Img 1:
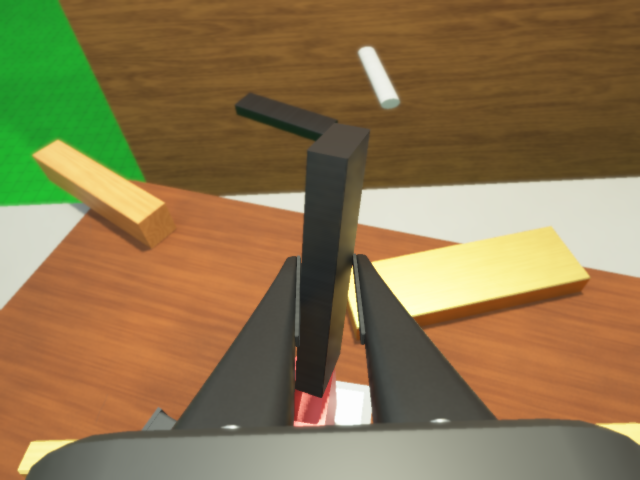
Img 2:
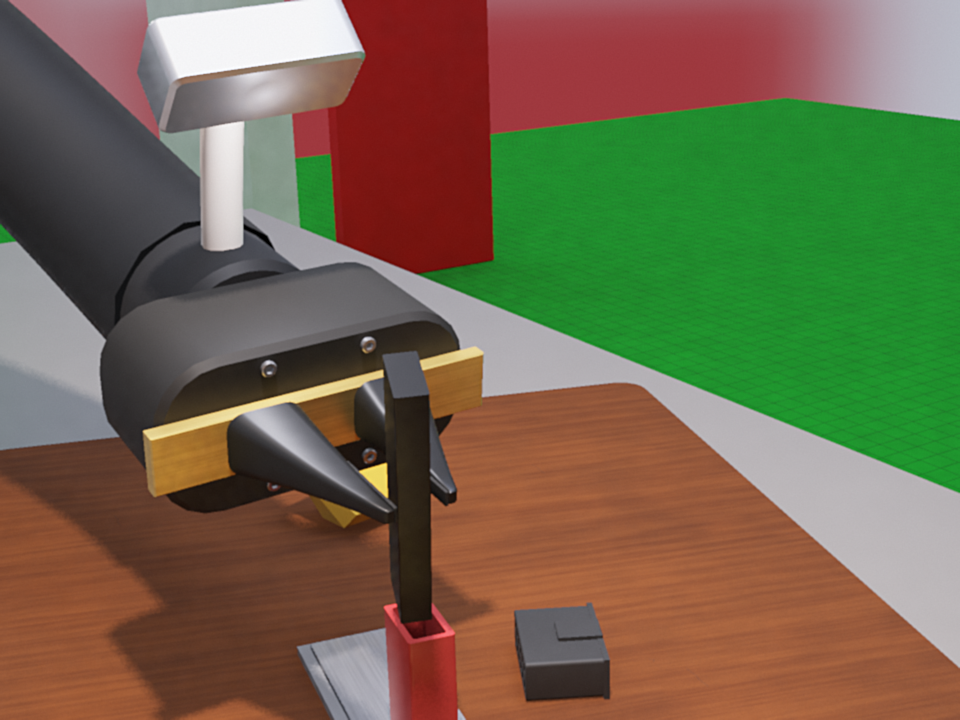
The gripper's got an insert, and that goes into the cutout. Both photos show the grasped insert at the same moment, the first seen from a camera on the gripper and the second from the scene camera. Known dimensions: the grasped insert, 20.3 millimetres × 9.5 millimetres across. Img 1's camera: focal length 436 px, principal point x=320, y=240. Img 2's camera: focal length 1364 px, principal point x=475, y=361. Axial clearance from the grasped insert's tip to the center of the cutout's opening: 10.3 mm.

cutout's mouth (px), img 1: x=308, y=391
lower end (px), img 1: x=318, y=370
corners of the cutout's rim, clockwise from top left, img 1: x=300, y=361, x=328, y=365, x=318, y=425, x=287, y=419
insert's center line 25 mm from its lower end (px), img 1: x=323, y=317
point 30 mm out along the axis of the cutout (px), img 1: x=301, y=354
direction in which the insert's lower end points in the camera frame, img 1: [-0.06, 0.82, 0.56]
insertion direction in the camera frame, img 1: [0.06, 0.64, 0.76]
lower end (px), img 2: x=411, y=597
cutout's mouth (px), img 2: x=418, y=620
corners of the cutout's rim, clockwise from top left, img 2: x=391, y=608, x=423, y=601, x=446, y=632, x=413, y=639
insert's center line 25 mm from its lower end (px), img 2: x=409, y=535
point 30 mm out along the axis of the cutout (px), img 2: x=414, y=530
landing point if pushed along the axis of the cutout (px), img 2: x=412, y=628
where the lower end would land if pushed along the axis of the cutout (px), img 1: x=320, y=382
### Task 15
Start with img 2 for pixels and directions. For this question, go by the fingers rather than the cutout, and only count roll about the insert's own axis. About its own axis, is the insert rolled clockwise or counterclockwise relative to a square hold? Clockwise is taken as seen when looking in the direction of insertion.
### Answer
clockwise
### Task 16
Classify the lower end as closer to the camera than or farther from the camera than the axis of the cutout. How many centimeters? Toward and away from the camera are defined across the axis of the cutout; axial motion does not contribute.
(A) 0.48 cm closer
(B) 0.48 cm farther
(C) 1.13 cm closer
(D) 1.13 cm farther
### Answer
A
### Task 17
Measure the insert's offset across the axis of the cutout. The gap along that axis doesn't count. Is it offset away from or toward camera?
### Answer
Toward
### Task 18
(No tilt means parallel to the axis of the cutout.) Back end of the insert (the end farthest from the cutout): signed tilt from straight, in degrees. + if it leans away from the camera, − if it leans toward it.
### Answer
-17.1°
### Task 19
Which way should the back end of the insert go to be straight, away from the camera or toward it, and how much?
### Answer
Away from the camera, 17.1 degrees.
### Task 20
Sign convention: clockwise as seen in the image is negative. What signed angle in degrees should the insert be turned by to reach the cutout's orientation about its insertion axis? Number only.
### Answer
9.3
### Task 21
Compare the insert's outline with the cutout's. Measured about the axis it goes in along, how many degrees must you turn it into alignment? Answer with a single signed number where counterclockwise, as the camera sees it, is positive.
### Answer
+9.3 degrees
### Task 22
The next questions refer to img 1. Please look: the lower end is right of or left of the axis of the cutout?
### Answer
right
